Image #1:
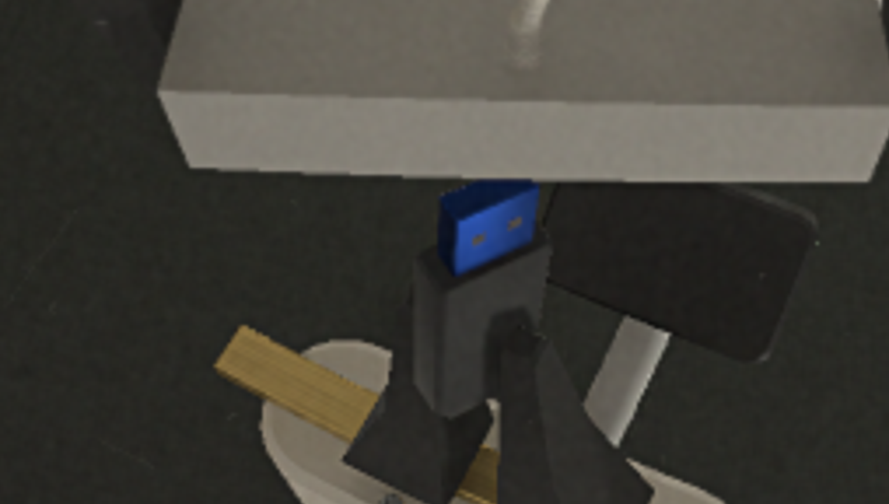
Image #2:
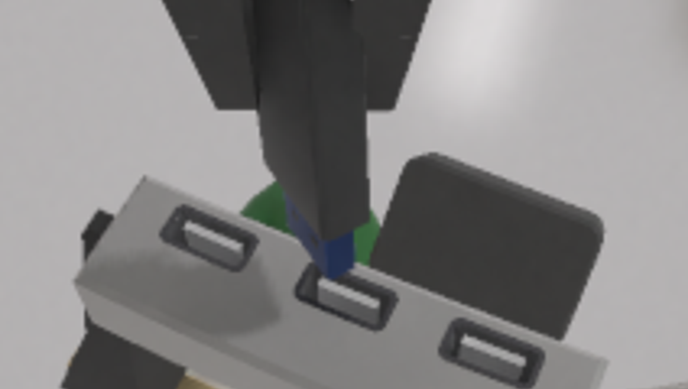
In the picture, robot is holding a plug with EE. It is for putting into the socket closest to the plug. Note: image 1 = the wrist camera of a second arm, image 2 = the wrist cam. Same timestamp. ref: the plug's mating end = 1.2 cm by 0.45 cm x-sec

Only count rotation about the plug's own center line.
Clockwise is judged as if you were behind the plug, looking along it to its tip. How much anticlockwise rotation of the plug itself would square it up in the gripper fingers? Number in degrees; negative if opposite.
-31

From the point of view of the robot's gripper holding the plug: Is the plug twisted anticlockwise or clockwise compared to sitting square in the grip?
Anticlockwise

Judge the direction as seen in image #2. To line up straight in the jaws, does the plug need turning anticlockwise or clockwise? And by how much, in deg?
31° clockwise
